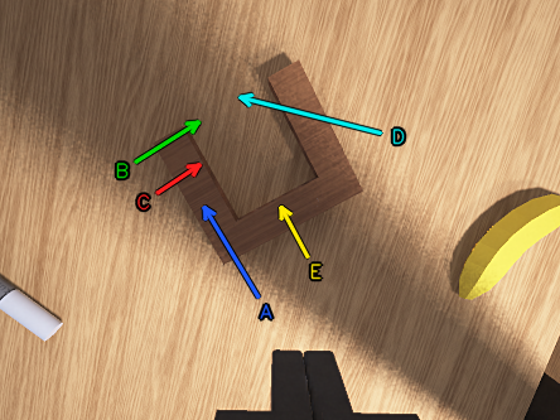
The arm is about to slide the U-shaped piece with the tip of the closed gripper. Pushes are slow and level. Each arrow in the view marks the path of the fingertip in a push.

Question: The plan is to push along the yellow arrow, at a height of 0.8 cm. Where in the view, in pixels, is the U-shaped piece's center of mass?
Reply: [266, 179]

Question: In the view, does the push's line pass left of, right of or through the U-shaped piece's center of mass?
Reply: Through it

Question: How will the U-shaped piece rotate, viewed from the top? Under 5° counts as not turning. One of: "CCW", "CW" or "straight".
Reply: straight
